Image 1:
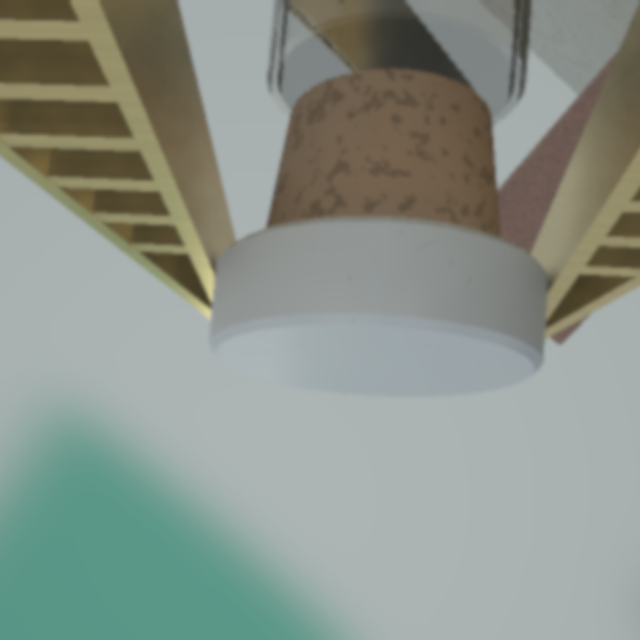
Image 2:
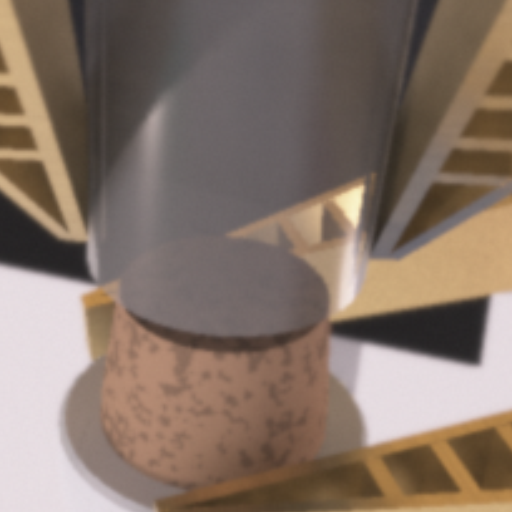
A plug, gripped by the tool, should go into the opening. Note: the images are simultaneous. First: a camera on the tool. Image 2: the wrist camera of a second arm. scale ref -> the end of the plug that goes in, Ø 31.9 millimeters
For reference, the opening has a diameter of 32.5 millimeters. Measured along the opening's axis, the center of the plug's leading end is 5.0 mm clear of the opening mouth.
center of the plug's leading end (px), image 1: [389, 123]
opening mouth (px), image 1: [393, 89]
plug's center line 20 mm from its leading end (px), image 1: [378, 264]
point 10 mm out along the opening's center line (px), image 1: [387, 158]
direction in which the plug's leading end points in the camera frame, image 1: [0.08, -0.99, 0.06]
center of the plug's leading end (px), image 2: [223, 289]
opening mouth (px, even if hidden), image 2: [225, 256]
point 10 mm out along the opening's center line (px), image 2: [220, 320]
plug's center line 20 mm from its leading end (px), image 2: [212, 406]
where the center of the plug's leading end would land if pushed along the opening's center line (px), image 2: [226, 257]
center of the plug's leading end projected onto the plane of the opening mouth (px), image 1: [392, 89]

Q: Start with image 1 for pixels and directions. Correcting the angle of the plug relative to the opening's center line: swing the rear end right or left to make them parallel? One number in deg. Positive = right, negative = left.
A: 0

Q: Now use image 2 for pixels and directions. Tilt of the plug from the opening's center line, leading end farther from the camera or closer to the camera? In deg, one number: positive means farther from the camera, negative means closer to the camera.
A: 0
